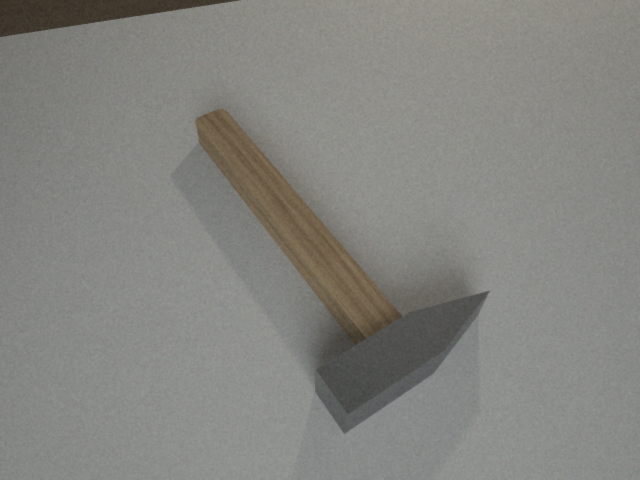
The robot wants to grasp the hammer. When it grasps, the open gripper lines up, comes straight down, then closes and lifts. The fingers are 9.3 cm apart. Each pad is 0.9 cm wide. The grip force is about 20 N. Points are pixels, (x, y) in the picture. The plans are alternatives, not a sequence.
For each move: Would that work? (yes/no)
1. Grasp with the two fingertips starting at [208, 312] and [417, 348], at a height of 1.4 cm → no
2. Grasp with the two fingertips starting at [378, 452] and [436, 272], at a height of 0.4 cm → yes
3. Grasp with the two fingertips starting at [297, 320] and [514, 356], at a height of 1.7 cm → yes
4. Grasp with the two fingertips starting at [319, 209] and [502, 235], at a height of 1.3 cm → no
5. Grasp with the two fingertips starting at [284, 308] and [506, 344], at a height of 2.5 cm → no
